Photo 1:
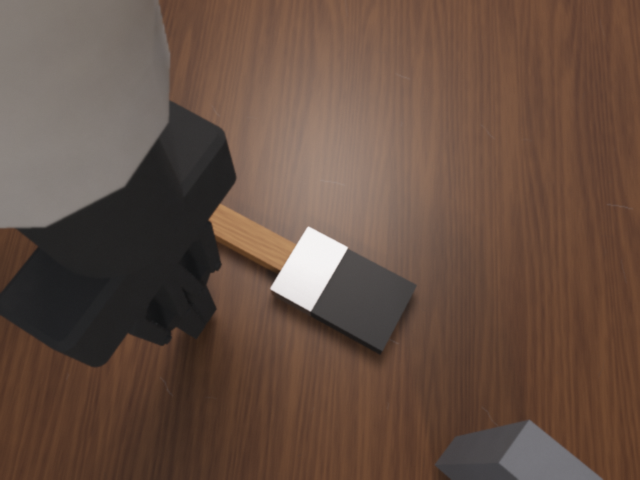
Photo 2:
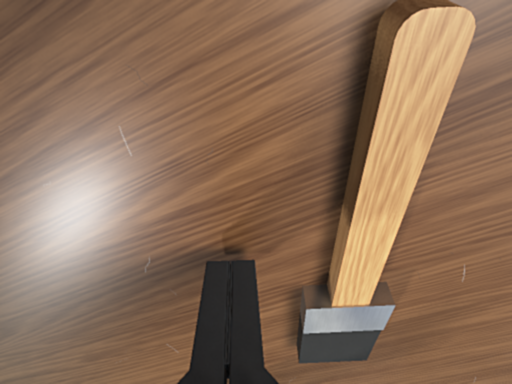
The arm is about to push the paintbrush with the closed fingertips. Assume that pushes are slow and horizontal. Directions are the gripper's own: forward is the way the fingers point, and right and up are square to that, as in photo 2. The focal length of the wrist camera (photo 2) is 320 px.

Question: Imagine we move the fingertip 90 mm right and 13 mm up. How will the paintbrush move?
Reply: It slides, and turns clockwise by about 35° (seen from above).

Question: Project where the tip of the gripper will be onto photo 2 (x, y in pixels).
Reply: (448, 244)

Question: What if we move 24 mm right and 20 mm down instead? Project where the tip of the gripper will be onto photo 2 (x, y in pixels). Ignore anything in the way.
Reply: (284, 292)

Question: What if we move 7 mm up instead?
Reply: (230, 260)

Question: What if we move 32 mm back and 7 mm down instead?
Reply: (230, 353)

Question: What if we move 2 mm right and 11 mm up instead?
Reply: (234, 254)

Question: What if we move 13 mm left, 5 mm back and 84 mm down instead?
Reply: (218, 359)
